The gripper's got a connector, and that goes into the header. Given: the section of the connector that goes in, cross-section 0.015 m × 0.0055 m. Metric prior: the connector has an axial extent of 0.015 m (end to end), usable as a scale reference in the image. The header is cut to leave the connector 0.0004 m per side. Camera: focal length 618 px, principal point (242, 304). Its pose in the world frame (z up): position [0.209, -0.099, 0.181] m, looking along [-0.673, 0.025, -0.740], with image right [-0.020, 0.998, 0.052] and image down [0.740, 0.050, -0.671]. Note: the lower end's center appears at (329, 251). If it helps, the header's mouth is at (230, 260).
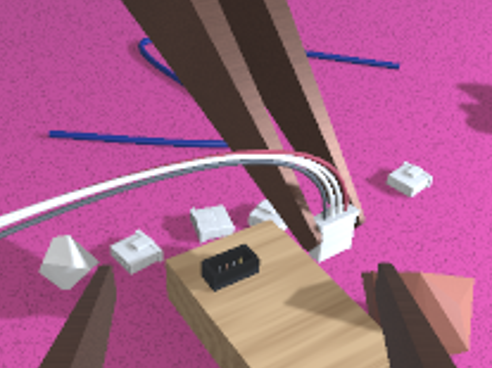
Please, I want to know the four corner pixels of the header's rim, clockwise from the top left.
(207, 262), (244, 247), (253, 257), (216, 273)
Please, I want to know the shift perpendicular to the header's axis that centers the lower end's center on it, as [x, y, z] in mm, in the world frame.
[-4.3, -33.8, 0.0]
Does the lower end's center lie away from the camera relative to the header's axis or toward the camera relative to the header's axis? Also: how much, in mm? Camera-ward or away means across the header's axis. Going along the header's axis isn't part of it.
toward, 1 mm
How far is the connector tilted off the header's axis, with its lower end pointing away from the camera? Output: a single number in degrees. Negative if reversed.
-4.1
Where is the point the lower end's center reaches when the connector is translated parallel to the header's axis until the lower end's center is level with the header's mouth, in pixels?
(325, 273)
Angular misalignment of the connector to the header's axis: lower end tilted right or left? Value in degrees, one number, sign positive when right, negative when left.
2.8
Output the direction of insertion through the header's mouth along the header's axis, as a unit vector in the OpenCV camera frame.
[-0.05, 0.67, 0.74]
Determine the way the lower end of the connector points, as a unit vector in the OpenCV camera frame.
[-0.01, 0.73, 0.69]
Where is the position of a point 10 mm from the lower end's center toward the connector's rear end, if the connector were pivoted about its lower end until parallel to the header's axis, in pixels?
(334, 229)
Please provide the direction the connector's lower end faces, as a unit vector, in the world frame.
[0.08, 0.04, -1.00]
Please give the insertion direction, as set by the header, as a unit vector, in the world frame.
[0.00, 0.00, -1.00]
